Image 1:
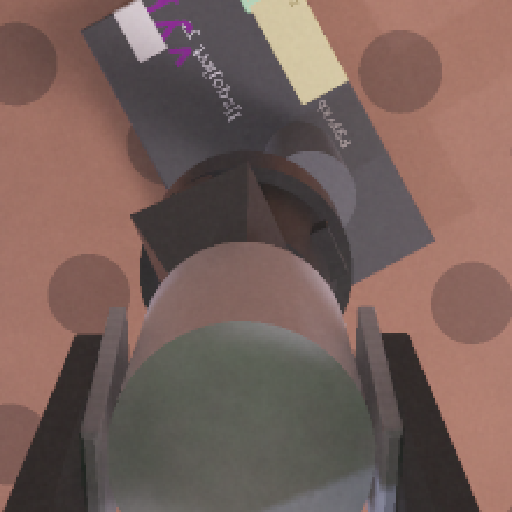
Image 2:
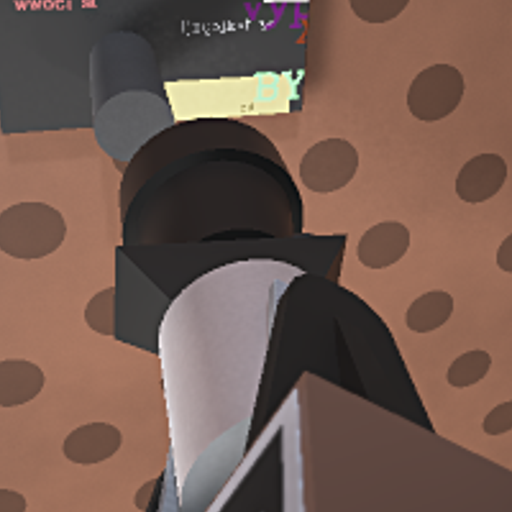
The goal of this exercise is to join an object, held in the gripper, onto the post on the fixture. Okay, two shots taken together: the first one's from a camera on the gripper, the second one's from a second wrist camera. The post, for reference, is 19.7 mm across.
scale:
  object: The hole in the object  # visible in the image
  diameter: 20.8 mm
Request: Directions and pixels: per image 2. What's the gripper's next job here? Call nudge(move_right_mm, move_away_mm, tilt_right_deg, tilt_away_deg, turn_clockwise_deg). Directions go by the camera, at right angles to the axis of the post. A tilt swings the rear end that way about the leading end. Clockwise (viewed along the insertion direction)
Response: nudge(-10.6, 8.0, 1, 0, 0)
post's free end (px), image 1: [310, 196]
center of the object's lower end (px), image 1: [246, 246]
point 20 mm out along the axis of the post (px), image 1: [316, 220]
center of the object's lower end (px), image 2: [205, 192]
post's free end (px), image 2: [135, 127]
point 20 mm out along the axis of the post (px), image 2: [143, 167]
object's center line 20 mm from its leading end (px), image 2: [224, 259]
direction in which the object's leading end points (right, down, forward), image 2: [-0.25, -0.41, 0.88]
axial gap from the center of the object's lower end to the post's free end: 48.5 mm
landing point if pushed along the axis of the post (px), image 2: [170, 88]
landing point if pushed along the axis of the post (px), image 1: [250, 182]
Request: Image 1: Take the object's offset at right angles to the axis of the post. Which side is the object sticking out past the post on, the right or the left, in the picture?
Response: left
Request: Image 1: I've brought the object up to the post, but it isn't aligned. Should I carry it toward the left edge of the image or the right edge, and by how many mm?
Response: The right edge, 12.9 mm
